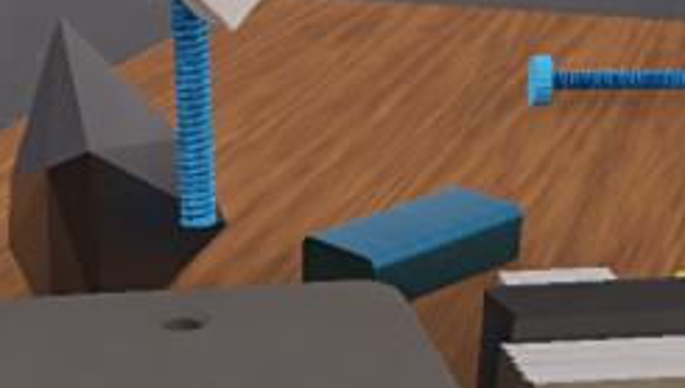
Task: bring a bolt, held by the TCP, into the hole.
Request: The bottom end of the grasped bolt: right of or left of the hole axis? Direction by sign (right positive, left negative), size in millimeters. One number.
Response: 2.3
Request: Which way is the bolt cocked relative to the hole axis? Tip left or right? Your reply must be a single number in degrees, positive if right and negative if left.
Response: 2
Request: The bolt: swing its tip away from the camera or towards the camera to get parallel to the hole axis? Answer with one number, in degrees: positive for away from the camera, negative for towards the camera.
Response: 4
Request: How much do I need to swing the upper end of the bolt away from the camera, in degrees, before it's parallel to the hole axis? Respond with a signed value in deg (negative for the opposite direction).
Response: -4
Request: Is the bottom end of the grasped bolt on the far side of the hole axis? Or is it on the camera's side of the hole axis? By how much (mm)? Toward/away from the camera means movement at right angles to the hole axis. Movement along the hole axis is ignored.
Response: Far side, 8.9 mm
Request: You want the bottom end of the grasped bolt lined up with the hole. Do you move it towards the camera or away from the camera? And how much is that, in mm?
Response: Towards, 8.9 mm
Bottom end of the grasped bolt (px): (198,222)
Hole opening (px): (182,319)
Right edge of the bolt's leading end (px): (216,221)
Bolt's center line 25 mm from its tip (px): (190,36)
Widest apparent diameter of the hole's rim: 41 px
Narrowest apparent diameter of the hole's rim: 17 px
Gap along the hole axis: 10.4 mm
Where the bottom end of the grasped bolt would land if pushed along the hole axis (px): (198,292)
